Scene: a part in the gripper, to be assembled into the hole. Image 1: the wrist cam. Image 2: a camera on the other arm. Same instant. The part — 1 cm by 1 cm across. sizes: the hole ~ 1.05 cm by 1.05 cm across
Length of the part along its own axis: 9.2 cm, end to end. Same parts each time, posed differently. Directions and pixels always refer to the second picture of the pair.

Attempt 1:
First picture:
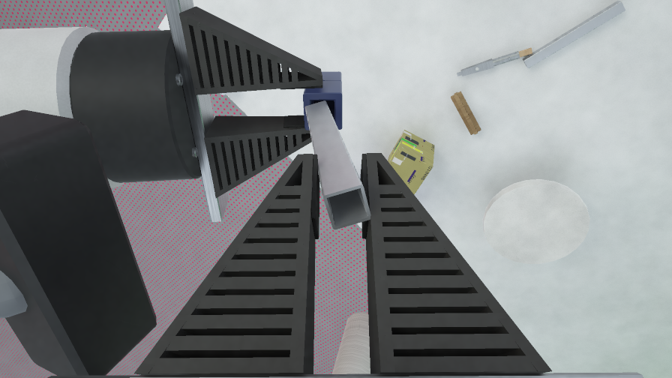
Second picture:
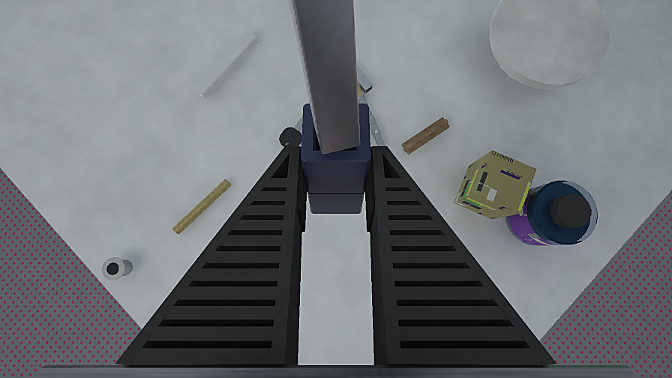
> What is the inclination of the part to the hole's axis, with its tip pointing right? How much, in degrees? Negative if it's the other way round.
+5
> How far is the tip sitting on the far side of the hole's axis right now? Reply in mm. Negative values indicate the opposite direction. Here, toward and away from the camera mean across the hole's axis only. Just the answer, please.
-2.2
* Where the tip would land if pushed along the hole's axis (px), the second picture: x=336, y=137

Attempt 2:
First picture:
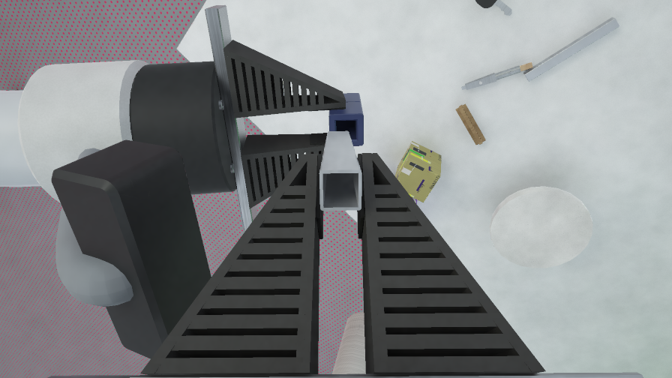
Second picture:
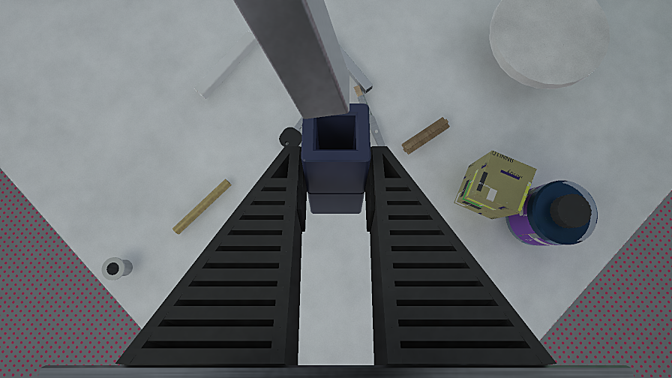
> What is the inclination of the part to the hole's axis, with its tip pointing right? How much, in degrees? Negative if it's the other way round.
+14
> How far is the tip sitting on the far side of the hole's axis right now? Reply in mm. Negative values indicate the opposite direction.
-4.1
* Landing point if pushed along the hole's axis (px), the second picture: x=327, y=144
